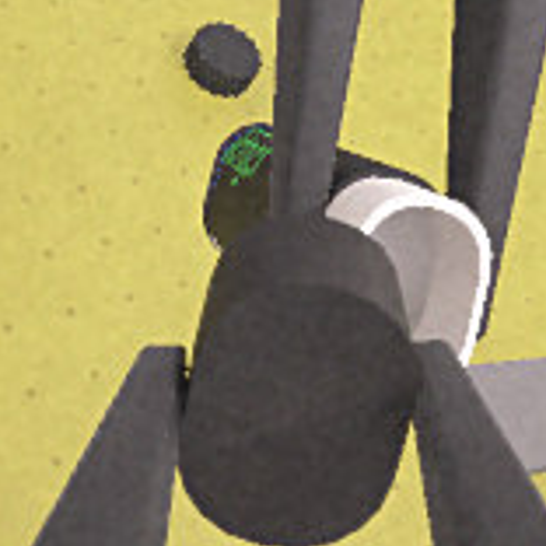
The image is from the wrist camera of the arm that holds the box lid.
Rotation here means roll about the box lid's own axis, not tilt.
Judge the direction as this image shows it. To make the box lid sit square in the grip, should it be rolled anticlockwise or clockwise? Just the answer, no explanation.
Anticlockwise

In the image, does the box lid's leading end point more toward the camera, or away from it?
Away

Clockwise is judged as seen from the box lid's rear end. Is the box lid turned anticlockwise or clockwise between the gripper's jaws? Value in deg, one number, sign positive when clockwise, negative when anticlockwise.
14.9
